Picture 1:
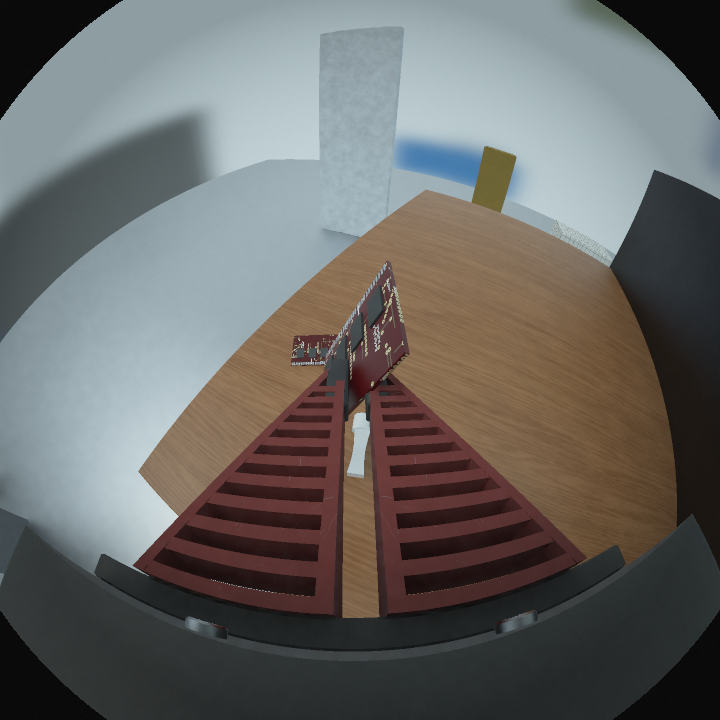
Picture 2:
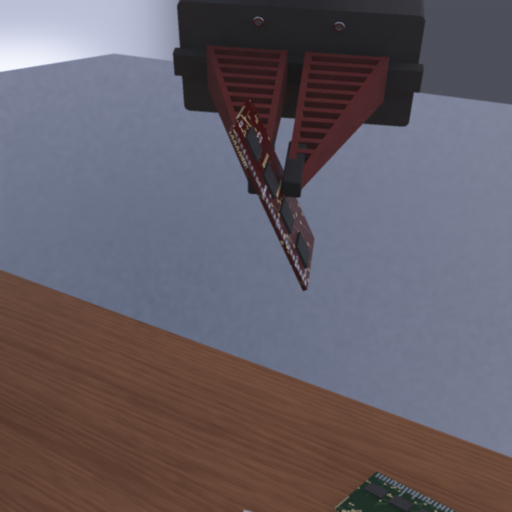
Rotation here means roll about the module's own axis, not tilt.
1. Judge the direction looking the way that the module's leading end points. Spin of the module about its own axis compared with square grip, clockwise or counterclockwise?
Clockwise

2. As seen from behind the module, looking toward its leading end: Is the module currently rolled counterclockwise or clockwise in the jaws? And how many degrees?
Clockwise, 27.2°

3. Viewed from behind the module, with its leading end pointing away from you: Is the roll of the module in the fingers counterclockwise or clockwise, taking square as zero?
Clockwise

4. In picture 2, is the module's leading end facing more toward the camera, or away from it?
Toward
